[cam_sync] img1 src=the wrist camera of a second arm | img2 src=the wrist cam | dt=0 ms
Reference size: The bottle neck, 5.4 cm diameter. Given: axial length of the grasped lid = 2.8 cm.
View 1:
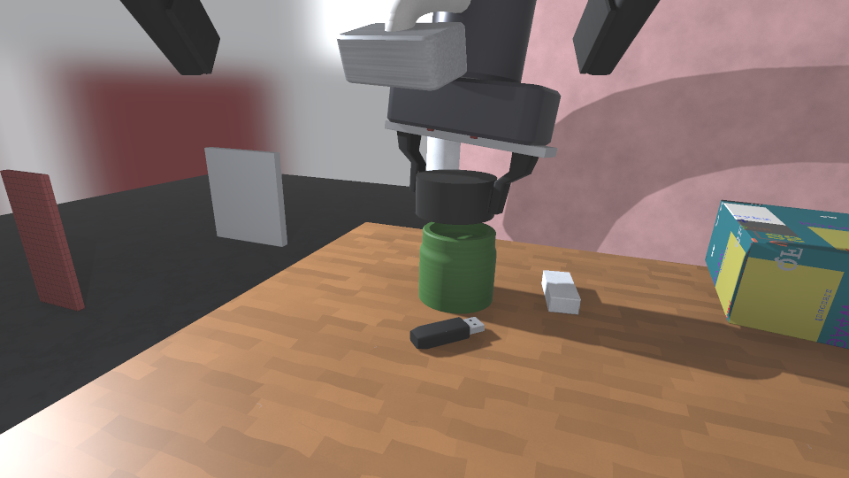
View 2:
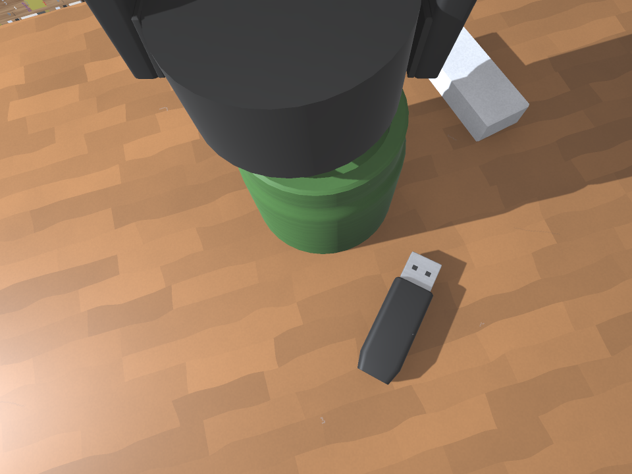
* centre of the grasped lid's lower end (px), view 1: (454, 213)
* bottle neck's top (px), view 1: (459, 228)
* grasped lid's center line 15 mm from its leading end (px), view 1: (455, 193)
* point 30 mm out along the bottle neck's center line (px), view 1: (461, 188)
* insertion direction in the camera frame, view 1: [-0.03, 0.95, 0.33]
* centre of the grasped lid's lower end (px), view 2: (294, 83)
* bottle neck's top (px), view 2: (317, 111)
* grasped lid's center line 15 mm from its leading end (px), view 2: (286, 40)
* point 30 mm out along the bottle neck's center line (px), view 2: (310, 28)
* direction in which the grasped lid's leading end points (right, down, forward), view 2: [0.07, 0.32, 0.94]
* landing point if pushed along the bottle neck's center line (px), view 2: (297, 106)
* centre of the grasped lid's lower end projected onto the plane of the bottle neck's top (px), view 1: (453, 226)
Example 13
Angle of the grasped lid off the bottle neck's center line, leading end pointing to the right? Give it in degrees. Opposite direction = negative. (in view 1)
0.4
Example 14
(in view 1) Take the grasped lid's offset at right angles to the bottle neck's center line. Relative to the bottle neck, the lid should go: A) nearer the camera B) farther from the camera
A
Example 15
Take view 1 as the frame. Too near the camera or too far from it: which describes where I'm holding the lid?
Too far from it.
